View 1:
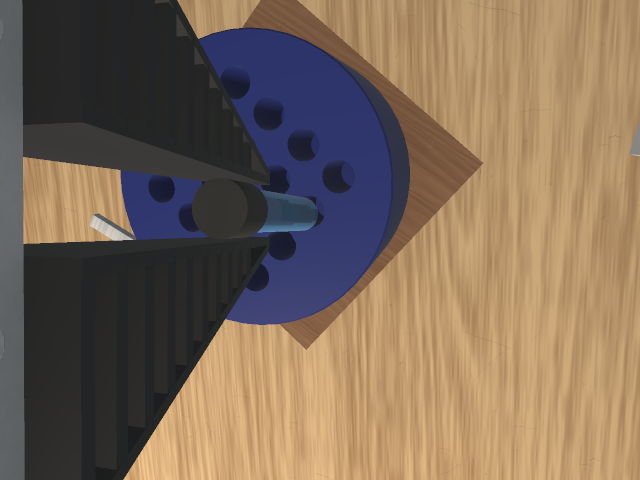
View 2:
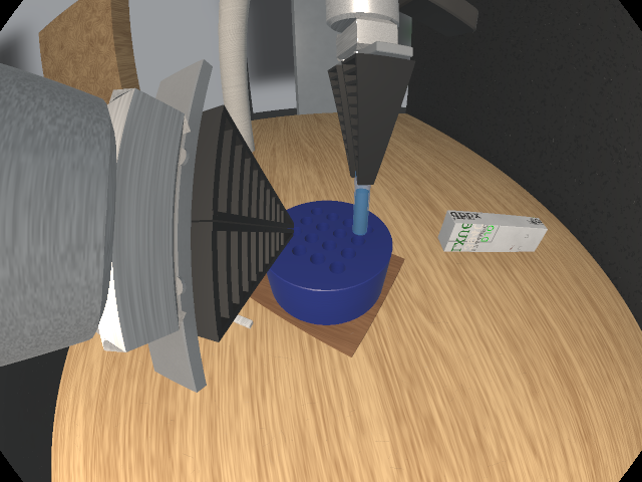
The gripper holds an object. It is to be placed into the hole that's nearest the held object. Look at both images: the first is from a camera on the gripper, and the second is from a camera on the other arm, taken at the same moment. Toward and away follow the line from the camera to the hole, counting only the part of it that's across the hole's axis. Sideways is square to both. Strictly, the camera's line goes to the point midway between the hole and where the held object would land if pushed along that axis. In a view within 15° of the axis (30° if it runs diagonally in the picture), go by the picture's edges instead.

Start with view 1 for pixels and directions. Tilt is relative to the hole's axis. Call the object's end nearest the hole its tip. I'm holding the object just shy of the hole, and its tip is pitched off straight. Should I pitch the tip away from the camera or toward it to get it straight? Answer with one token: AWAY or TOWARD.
TOWARD
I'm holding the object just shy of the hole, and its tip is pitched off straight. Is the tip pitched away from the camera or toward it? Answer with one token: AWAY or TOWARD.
AWAY
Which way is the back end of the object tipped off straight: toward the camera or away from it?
The back end is tipped toward the camera.
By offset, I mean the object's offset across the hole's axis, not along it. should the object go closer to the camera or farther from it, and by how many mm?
farther from the camera, 0.7 mm
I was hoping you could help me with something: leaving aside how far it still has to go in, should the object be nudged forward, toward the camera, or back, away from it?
back
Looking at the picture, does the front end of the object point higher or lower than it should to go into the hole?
lower
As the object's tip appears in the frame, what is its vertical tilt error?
Tip tilted down
